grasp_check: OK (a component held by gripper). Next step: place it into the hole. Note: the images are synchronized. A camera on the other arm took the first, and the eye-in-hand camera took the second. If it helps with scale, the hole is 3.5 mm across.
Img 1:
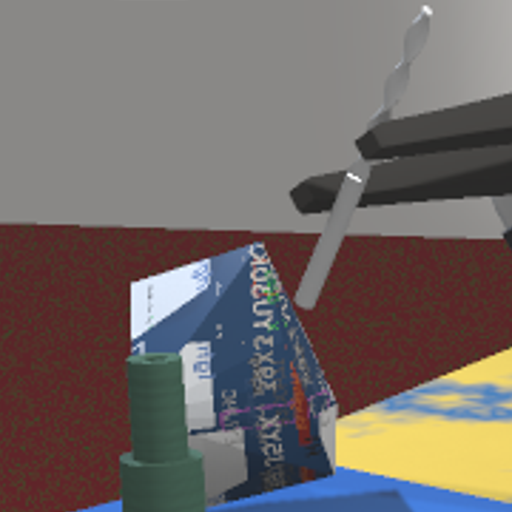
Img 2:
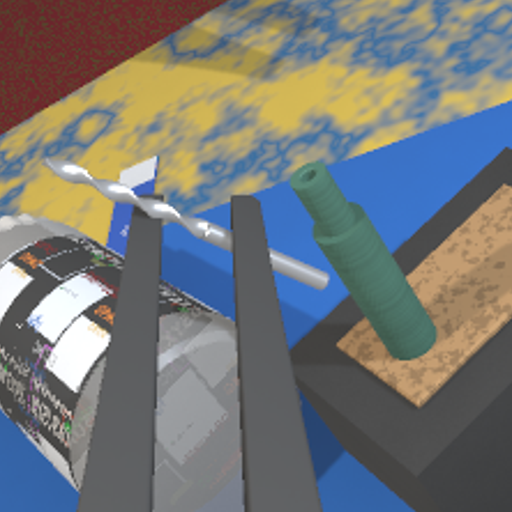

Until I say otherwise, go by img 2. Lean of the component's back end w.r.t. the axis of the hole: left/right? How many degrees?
Left, 30°
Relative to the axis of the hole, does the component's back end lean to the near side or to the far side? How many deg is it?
Far side, 10°
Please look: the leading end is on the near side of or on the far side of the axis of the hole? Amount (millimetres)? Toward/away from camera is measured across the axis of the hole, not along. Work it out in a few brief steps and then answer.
Img 2: leading end at [325, 282], hole at [307, 175]
Img 1: leading end at [303, 304], hole at [154, 357]
Let g be the gap along the axis, d the offset away from img 2's camera, and s the offset to the right in img 2
s ≈ -8.2 mm
In img 2 it looks -17.5 mm out along the axis: 0.84 g + 0.55 d + 0.01 s = -17.5
In img 1 it looks 6.9 mm out along the axis: 0.98 g - 0.16 d + 0.09 s = 6.9
Solving: g = 2.1 mm, d = -34.9 mm
Answer: Near side, 34.9 mm
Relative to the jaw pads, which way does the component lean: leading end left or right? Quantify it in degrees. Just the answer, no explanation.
Right, 63°
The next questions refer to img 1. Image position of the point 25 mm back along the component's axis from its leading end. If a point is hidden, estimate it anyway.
[360, 170]
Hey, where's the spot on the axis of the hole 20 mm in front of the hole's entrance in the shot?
[144, 219]
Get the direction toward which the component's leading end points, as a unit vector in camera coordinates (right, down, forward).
[-0.29, 0.88, 0.37]
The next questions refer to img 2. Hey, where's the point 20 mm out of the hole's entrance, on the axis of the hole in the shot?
[261, 102]
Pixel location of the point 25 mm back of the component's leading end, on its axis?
[198, 227]
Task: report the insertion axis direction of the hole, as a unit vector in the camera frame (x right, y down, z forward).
[0.49, 0.71, 0.50]
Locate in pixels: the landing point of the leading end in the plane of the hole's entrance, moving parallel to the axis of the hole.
[330, 290]
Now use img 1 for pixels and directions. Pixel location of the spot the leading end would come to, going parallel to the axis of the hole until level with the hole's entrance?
[304, 317]
